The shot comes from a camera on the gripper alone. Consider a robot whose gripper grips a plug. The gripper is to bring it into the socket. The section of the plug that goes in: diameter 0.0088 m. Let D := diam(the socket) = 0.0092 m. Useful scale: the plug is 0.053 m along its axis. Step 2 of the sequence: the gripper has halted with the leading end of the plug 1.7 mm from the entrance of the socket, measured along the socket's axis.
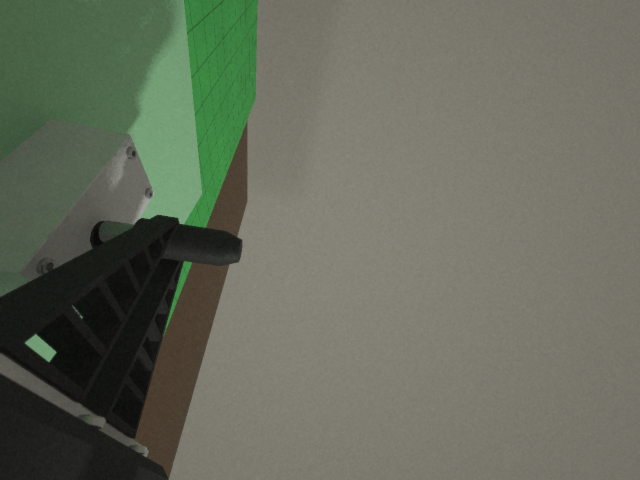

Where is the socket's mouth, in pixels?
[101, 236]
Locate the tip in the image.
[103, 230]
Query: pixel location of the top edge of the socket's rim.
[103, 224]
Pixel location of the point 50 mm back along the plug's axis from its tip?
[231, 249]
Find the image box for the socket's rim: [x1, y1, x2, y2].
[93, 224, 109, 247]
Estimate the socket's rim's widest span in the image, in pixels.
23 px
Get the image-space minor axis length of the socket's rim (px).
15 px
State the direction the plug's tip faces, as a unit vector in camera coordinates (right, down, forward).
[-0.98, -0.15, -0.13]
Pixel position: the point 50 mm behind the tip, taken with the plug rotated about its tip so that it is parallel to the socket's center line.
[231, 249]
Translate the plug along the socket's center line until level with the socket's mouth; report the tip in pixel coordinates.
[98, 230]
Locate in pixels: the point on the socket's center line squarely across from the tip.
[105, 236]
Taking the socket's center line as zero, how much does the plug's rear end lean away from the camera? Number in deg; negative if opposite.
0
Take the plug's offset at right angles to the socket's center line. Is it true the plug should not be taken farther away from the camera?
No
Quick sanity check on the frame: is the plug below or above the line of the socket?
Above
